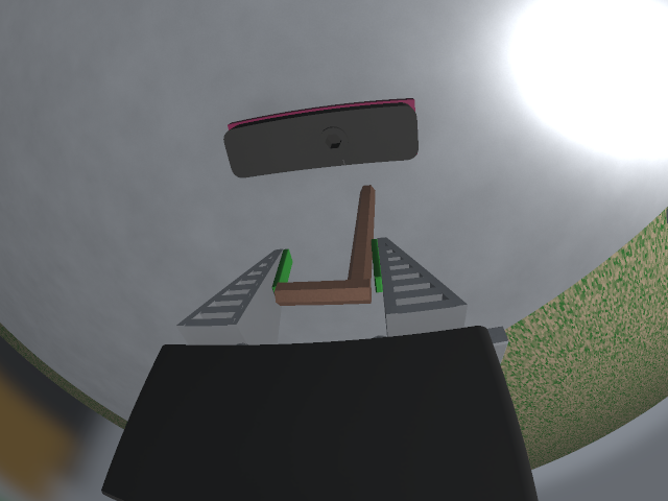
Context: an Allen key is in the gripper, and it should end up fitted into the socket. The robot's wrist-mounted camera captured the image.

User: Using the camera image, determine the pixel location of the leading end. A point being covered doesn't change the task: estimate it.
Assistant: (367, 190)
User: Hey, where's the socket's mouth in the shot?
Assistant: (333, 141)
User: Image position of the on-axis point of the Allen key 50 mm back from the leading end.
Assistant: (362, 242)
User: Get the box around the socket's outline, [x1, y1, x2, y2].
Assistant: [325, 134, 341, 148]
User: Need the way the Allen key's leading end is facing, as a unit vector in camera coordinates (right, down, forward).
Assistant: [0.13, -0.57, 0.81]
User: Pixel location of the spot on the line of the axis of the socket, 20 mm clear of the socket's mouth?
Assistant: (329, 152)
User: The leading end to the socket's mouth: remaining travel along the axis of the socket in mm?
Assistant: 5.9 mm
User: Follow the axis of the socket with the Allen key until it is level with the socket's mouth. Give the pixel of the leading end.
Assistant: (367, 186)
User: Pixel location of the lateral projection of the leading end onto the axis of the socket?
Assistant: (332, 144)
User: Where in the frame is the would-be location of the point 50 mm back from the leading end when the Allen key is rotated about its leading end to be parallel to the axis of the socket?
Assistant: (369, 242)
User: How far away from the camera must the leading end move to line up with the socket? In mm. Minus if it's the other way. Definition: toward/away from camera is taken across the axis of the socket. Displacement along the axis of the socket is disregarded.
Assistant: -23.7
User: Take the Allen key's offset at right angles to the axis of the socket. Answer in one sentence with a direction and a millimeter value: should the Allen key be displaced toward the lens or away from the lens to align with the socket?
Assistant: It should be displaced 23.7 mm toward the lens.
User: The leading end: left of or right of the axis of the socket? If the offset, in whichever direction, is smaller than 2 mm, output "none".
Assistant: Right
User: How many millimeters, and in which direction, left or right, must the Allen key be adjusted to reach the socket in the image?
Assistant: 20.8 mm, left
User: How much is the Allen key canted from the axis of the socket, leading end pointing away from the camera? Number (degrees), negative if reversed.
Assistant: -1
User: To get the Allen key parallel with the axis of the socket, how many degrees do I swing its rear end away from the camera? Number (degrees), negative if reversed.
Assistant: -1
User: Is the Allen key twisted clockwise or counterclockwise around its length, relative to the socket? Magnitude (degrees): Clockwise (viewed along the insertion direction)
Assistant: Counterclockwise, 1°
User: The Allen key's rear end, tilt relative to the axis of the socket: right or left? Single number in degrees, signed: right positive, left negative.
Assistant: -3
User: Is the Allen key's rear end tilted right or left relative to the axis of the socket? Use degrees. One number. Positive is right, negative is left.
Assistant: -3
